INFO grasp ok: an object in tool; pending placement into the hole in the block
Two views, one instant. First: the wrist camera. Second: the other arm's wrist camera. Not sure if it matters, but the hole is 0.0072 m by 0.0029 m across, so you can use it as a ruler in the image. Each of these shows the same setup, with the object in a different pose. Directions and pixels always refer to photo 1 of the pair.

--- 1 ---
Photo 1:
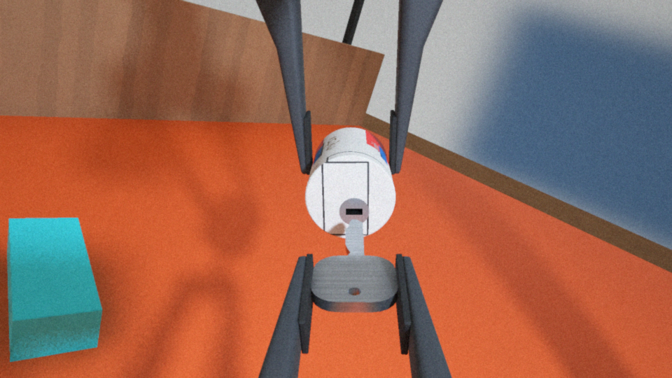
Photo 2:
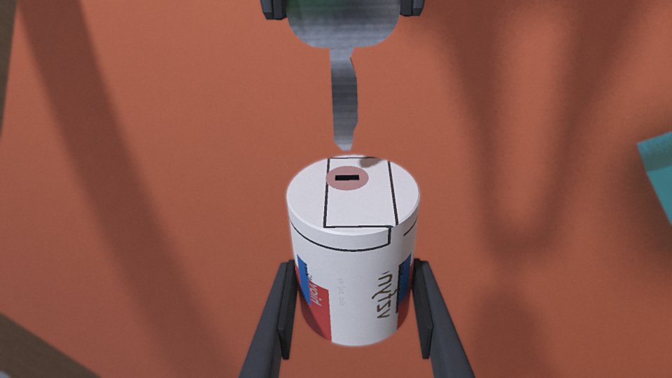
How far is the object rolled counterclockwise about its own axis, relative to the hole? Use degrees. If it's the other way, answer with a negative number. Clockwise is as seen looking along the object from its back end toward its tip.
0

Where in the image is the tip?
(354, 222)

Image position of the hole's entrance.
(354, 211)

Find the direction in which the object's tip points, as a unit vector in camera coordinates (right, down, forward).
[0.03, -0.37, 0.93]

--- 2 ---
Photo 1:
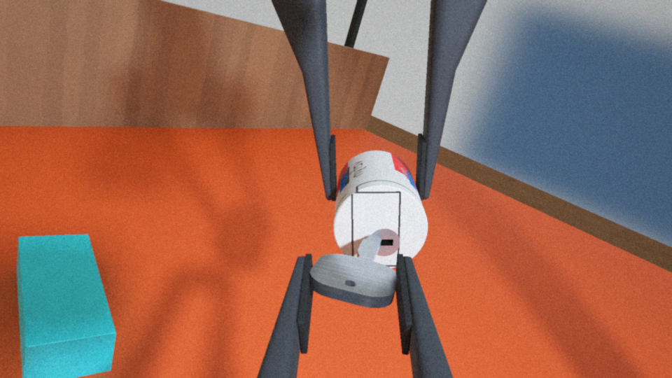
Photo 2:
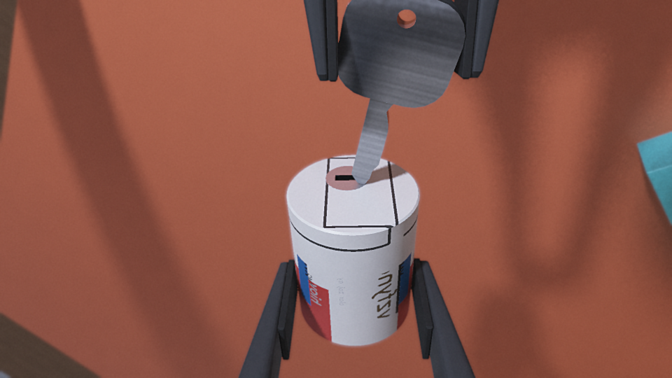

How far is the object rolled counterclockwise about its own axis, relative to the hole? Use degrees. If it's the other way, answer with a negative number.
-10

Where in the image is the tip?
(373, 237)

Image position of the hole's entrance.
(384, 242)

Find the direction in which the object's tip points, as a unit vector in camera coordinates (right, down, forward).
[0.22, -0.19, 0.96]

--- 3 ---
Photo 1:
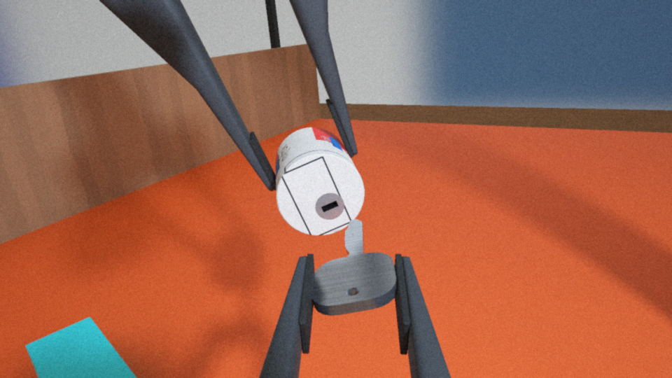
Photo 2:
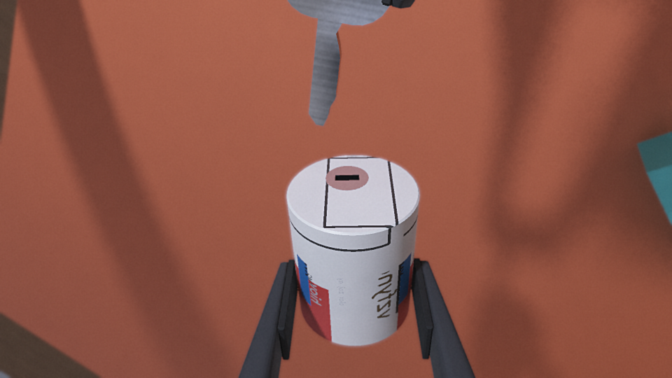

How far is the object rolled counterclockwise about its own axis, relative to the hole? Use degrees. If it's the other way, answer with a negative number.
-9

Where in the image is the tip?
(354, 222)

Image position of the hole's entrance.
(329, 206)

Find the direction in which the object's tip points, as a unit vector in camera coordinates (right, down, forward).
[0.03, -0.37, 0.93]

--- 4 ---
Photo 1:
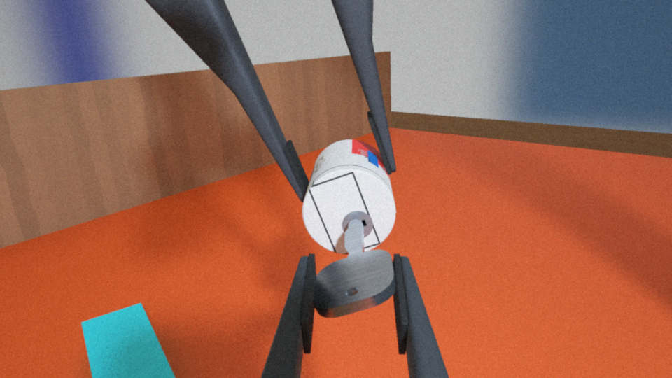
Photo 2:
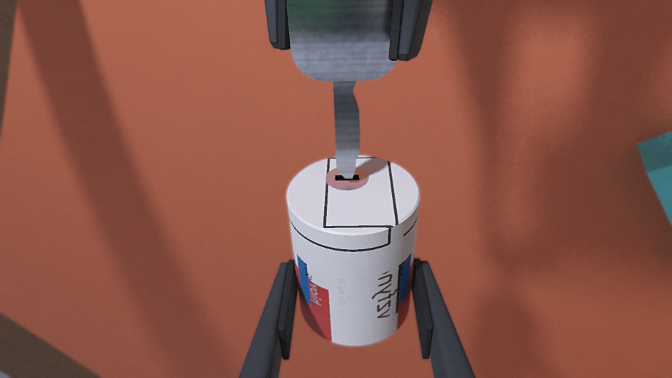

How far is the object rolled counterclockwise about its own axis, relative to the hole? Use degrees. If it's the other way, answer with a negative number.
0

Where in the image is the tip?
(354, 222)

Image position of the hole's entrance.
(357, 225)

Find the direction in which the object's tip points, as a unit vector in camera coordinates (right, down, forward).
[0.03, -0.37, 0.93]
